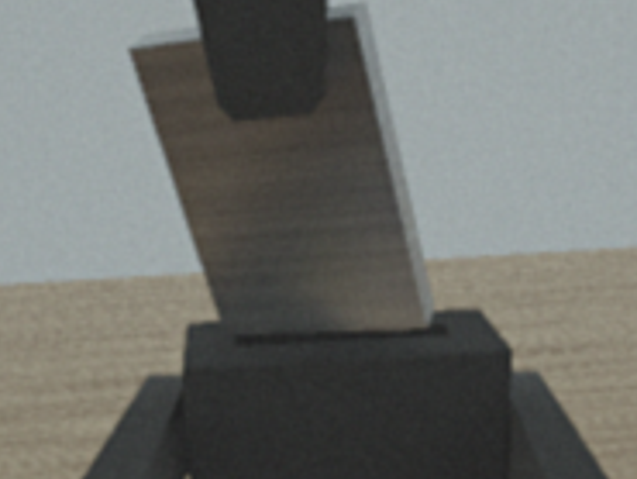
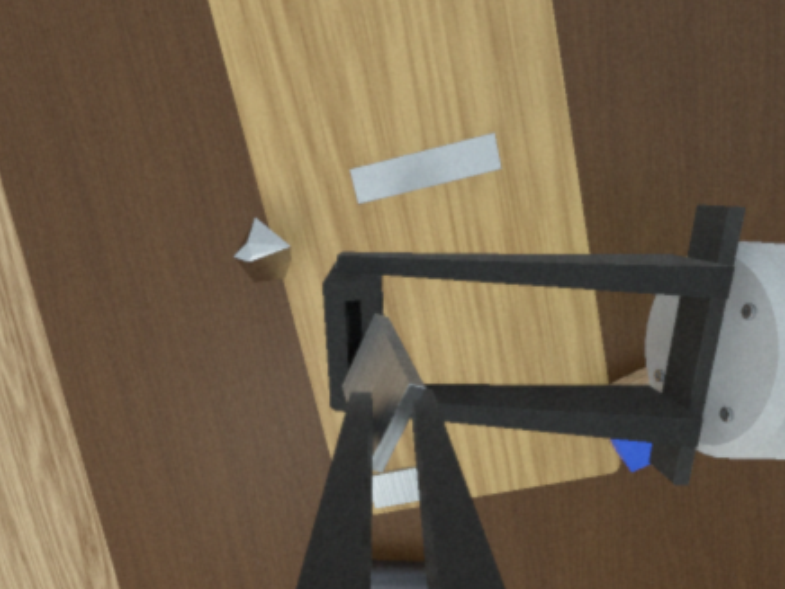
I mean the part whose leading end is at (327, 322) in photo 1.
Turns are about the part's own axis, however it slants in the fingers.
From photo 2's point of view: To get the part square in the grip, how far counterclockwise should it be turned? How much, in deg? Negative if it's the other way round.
26
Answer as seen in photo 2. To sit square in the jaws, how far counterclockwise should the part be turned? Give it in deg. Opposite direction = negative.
26
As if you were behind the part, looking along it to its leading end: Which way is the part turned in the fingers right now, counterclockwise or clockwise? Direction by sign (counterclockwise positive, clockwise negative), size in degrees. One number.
-26
